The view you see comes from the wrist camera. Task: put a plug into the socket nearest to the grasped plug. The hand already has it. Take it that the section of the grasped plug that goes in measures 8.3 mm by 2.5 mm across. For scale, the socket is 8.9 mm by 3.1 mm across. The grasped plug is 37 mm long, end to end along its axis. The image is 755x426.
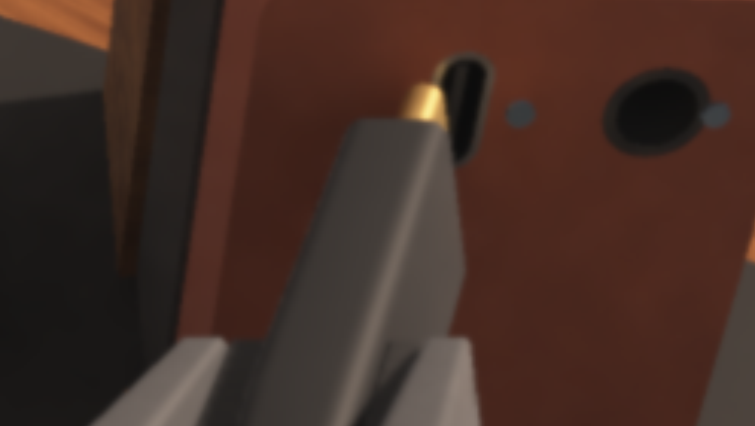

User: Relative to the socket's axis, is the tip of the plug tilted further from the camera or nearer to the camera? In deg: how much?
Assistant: Further, 8°
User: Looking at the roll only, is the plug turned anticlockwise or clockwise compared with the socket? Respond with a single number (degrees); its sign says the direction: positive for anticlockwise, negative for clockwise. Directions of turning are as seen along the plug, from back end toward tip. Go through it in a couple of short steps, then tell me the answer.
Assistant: Across its tip, its midline runs from (410, 134) to (448, 134)
Matched to the socket, that would run from (410, 130) to (448, 138)
So it's rolled about 15° anticlockwise
=> 15
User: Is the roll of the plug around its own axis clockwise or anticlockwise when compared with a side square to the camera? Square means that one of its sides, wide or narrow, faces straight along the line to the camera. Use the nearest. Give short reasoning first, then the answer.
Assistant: Across its tip, its midline runs from (410, 134) to (448, 134)
Square to the camera, that would run from (411, 129) to (447, 140)
So it's rolled about 21° anticlockwise
=> Anticlockwise
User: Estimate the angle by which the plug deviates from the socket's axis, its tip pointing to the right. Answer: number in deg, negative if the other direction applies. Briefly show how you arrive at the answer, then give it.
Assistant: Tip at (429, 134)
20 mm back along its center line: (363, 334)
If it were straight, that would be at (485, 345)
The difference has a component of 115.1 px to the left
At about 17.8 px/mm, that's 115.1 / 17.8 = 6.5 mm
Its back end leans asin(6.5 / 20) = 19° that way, so its tip points to the right
=> 19
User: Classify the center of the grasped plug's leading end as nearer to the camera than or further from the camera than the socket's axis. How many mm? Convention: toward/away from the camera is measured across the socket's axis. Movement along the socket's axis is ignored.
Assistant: Nearer, 1.1 mm
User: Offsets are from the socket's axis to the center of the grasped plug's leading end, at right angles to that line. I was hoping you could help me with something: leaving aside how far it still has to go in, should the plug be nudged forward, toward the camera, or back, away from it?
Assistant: back
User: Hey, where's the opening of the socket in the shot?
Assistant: (456, 111)
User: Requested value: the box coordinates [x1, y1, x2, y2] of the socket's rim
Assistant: [426, 59, 486, 163]
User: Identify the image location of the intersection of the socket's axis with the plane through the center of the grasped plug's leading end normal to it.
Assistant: (464, 138)
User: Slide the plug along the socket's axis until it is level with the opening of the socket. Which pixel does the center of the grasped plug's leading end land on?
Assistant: (422, 108)
